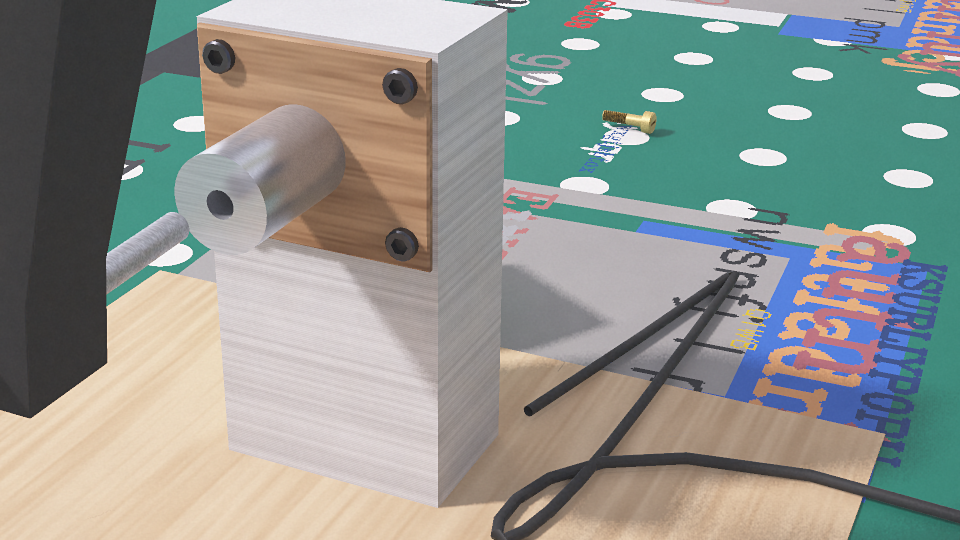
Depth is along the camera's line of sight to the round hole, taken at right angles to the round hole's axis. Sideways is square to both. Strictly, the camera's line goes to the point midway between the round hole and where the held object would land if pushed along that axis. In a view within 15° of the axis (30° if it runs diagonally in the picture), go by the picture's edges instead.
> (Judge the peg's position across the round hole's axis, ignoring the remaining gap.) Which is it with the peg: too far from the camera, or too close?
Too far from the camera, 3 mm.
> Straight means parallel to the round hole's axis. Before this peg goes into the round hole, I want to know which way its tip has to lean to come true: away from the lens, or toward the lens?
Toward the lens
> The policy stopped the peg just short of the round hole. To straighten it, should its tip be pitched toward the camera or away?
Its tip should be pitched toward the camera.
